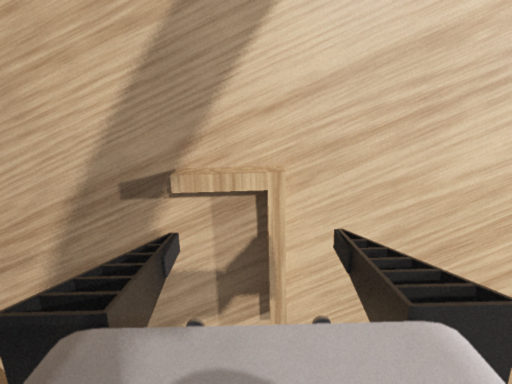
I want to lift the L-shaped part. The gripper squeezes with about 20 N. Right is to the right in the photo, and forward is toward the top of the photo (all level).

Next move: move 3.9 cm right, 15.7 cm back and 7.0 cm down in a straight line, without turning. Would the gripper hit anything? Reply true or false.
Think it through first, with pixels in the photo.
Path of the gripper's tip: [256, 240] to [300, 373]
Height above the table: 12.7 cm to 5.7 cm
Nothing is in the way.
Answer: false
